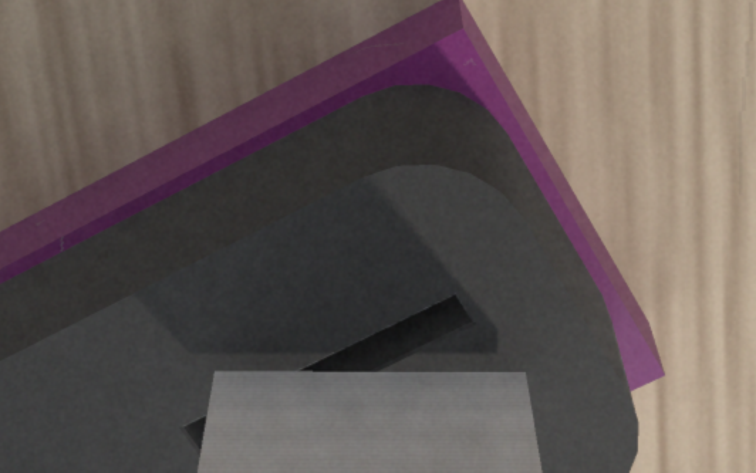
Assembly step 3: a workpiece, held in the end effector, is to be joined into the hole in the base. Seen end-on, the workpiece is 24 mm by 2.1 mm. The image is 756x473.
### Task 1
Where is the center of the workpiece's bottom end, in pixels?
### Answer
[370, 382]
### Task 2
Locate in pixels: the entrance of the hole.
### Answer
[325, 376]
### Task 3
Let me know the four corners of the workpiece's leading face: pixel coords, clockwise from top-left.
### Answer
[214, 370], [525, 370], [524, 393], [215, 393]
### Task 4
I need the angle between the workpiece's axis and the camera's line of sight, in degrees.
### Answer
32.4 degrees
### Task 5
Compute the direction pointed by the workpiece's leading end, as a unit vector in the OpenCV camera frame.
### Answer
[0.00, -0.35, 0.94]
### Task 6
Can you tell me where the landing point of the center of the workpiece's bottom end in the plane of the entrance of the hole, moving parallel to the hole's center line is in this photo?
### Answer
[370, 370]
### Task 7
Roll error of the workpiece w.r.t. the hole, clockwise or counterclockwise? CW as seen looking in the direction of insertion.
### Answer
Clockwise
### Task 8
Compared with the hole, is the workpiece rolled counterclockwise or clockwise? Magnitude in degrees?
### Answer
Clockwise, 29.4 degrees
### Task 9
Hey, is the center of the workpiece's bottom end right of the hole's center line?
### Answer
Yes
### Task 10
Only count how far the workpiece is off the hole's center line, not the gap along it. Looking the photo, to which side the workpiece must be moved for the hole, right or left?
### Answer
Left
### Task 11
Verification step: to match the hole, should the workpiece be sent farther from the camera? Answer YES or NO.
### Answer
YES
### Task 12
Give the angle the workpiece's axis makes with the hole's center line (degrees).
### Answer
1.2 degrees
